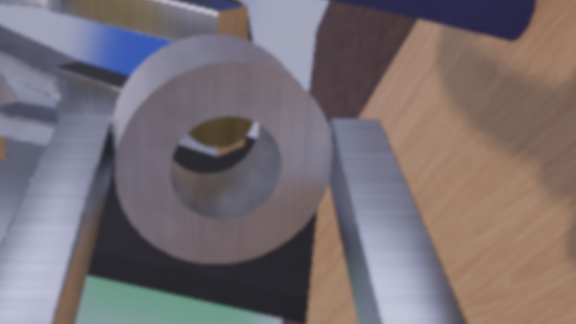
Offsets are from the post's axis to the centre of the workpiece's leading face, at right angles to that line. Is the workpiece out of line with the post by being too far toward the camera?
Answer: No
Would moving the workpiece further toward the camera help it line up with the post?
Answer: Yes
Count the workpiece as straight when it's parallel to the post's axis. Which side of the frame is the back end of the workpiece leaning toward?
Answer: Right
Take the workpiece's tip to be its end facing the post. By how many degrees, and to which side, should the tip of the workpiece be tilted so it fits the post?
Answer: 9° to the right
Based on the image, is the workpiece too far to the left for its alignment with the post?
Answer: Yes
